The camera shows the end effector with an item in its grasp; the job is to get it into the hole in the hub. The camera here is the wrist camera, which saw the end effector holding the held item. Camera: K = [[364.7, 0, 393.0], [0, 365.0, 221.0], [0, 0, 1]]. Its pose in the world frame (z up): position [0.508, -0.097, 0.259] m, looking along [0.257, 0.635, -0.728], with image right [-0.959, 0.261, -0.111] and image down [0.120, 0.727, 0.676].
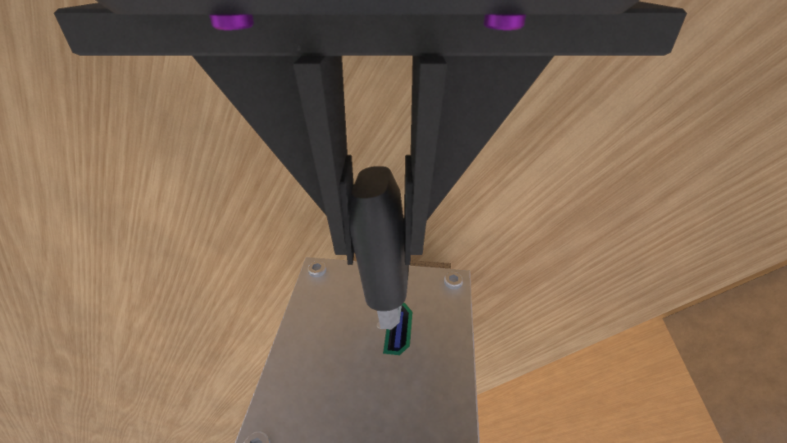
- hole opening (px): x=398, y=327
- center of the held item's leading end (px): x=392, y=308
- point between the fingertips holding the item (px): x=379, y=247
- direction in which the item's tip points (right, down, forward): [0.11, 0.83, 0.55]
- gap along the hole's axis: 9.4 mm
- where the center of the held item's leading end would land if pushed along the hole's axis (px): x=392, y=327
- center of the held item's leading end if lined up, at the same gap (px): x=399, y=307
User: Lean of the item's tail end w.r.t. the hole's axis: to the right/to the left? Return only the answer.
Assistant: left
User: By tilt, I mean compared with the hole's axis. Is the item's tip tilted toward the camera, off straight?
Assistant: Yes.
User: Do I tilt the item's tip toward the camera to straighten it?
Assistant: No.
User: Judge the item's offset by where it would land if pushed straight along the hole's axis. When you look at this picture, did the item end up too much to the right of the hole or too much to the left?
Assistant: left
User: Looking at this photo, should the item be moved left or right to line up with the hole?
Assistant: It should be moved right.
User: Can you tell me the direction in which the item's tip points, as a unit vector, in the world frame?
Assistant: [0.13, 0.98, 0.14]
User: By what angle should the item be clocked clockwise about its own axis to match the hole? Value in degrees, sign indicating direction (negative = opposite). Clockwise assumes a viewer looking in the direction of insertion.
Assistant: 1
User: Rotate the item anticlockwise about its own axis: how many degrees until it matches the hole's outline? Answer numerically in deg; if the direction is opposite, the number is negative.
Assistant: -1
